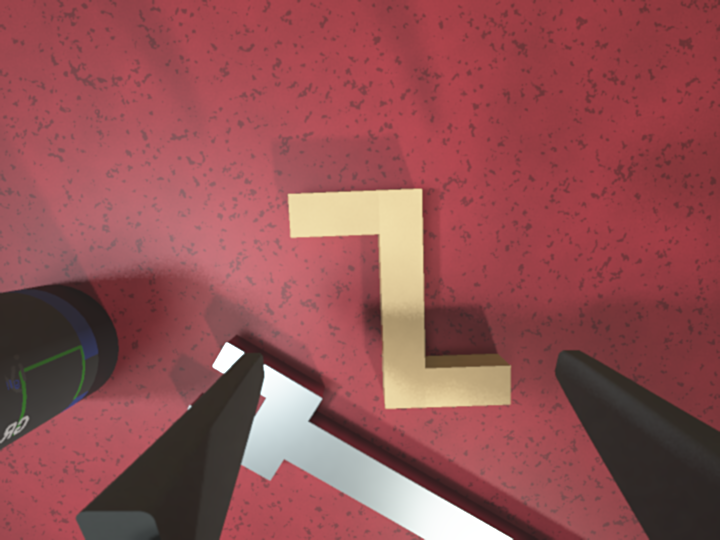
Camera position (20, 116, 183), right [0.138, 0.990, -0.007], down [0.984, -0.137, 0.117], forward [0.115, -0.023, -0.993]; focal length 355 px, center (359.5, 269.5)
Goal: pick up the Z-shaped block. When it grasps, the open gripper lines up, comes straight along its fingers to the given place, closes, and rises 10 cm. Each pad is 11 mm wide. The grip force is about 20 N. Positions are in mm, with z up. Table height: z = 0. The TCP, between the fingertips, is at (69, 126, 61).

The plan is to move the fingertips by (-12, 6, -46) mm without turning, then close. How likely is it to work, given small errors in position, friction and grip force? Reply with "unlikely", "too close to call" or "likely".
too close to call
